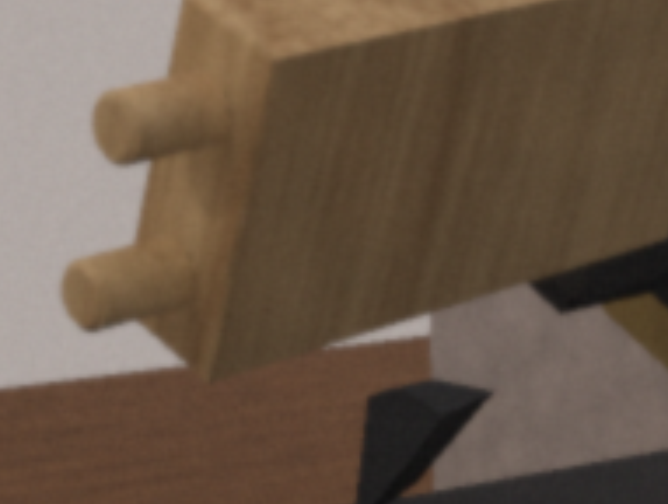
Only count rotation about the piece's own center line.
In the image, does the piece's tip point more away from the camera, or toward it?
Toward

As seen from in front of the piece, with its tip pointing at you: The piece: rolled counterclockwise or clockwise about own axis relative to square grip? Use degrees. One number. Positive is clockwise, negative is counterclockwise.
-7
